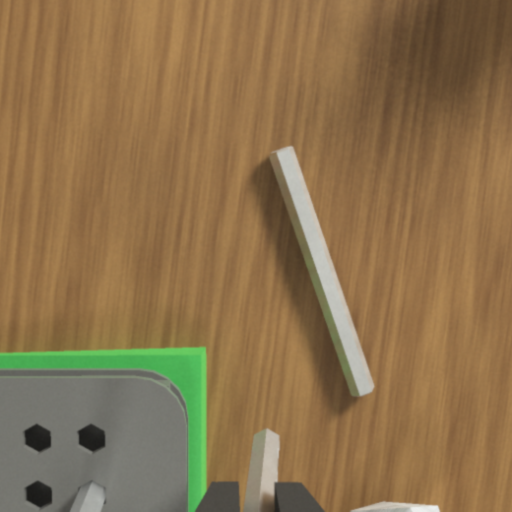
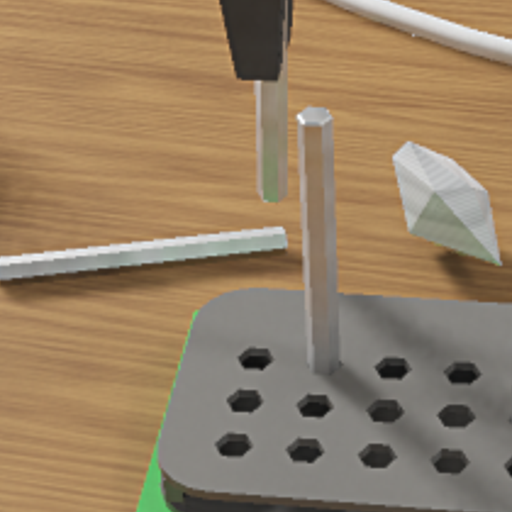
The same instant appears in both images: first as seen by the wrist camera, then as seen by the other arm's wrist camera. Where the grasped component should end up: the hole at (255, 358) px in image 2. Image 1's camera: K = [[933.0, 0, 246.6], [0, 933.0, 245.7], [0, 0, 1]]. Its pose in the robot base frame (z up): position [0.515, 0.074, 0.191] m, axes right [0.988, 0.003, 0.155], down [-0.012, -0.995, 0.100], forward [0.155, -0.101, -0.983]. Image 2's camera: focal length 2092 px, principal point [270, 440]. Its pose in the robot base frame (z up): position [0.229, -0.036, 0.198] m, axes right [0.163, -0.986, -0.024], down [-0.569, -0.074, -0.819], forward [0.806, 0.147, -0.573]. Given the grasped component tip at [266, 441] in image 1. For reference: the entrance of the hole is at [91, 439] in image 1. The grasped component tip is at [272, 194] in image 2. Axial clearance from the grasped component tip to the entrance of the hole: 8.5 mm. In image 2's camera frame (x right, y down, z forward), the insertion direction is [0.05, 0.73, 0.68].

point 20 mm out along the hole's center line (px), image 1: [74, 474]
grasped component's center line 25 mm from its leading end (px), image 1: [260, 497]
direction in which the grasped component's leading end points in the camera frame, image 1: [0.06, -0.15, 0.99]
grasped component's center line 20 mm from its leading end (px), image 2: [271, 102]
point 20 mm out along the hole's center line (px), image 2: [249, 262]
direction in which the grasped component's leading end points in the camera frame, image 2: [0.01, 0.68, 0.74]
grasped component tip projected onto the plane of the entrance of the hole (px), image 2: [275, 234]
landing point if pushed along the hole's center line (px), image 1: [264, 427]
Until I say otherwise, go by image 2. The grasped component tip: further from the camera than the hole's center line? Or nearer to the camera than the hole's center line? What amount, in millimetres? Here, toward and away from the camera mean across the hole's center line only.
further, 33 mm
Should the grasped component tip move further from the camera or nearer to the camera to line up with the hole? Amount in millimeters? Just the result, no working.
nearer, 33 mm
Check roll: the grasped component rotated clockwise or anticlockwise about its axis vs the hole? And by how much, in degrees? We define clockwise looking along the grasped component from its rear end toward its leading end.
clockwise, 1°
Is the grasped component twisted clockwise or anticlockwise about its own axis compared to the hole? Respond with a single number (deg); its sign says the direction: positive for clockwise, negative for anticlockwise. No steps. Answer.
1
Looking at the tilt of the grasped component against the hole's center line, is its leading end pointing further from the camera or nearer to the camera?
further
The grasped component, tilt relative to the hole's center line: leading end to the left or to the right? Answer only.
left
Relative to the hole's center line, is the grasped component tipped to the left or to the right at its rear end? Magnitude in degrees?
right, 2°
